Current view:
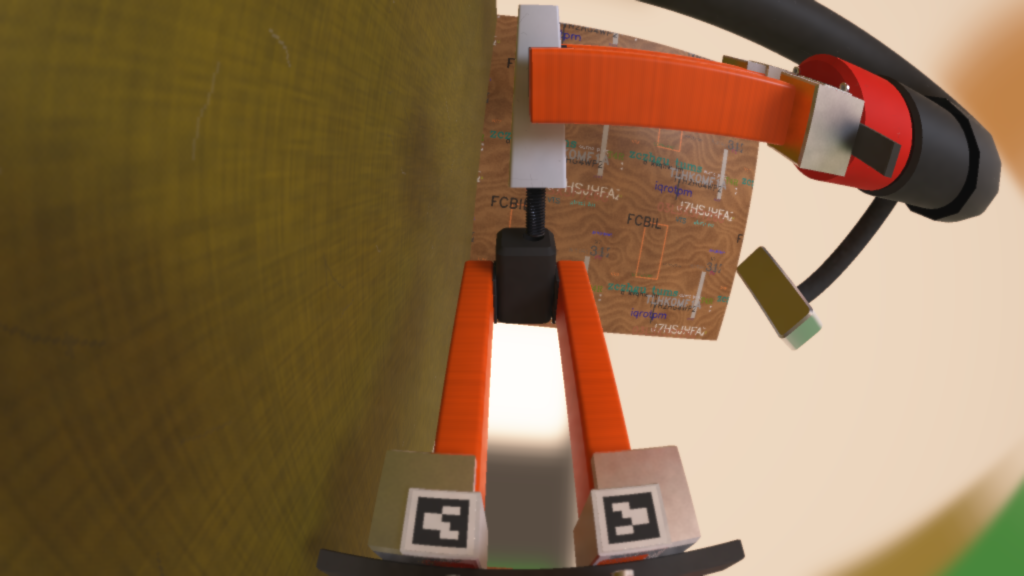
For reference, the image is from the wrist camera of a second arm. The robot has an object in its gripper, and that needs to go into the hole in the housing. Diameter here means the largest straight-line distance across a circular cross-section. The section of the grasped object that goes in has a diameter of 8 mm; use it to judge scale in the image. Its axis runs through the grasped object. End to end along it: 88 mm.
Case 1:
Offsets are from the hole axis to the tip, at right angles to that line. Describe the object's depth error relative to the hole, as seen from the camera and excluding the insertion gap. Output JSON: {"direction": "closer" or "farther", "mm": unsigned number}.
{"direction": "closer", "mm": 2.8}
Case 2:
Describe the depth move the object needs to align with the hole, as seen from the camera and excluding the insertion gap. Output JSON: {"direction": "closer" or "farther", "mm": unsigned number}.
{"direction": "farther", "mm": 2.8}
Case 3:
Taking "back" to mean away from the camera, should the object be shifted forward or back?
back
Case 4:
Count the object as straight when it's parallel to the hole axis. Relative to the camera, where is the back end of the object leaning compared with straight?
Away from the camera
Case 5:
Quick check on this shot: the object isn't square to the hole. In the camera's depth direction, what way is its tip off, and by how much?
Toward the camera, 8°
